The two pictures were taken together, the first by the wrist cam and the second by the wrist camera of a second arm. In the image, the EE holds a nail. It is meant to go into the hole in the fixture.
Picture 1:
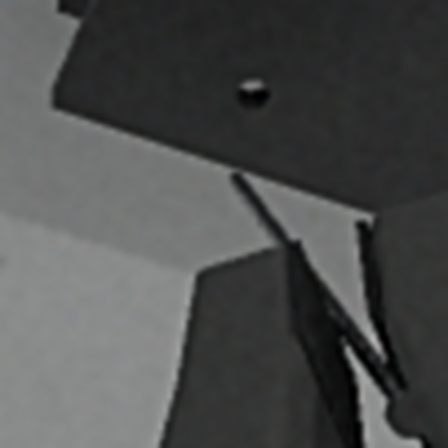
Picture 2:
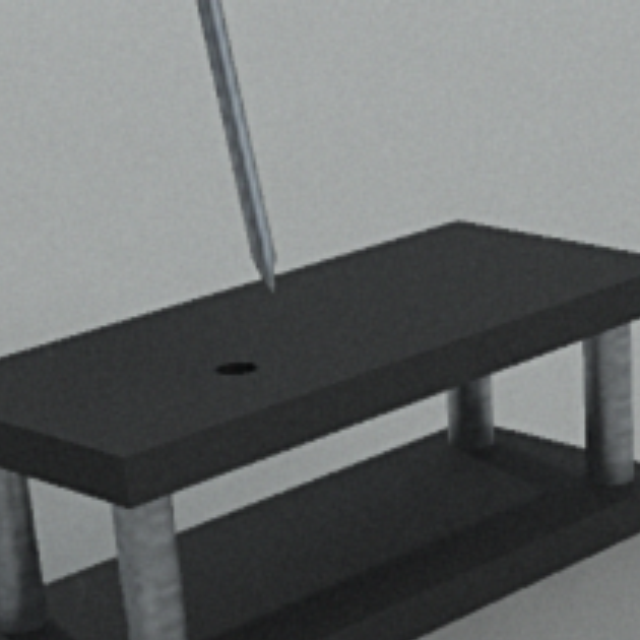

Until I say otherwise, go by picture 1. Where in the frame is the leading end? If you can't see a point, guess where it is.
[230, 172]
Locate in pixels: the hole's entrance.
[253, 95]
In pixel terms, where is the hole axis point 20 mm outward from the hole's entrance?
[261, 193]
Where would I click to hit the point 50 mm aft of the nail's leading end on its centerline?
[360, 347]
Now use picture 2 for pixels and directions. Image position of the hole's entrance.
[236, 368]
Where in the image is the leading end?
[271, 292]
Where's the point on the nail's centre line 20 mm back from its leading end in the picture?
[219, 50]
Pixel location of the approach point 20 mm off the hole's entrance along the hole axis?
[213, 137]
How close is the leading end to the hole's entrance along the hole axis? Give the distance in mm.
8 mm
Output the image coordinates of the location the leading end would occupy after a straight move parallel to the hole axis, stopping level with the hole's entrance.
[279, 382]
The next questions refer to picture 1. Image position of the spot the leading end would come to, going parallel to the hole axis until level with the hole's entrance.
[228, 135]
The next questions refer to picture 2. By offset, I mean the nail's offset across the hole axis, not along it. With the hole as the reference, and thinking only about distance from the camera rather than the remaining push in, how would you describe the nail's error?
Closer to the camera than the target
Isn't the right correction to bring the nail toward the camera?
No
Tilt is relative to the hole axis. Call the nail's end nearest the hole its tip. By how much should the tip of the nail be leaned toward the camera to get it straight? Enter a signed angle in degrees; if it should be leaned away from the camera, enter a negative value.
-17.1°
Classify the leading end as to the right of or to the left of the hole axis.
Right
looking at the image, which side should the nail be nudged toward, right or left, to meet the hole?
left
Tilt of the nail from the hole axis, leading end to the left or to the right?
Right
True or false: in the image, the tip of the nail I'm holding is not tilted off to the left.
True
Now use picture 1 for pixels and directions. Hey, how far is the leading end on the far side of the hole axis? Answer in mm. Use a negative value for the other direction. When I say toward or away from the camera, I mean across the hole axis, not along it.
5
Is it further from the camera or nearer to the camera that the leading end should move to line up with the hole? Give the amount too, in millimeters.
Nearer, 5 mm
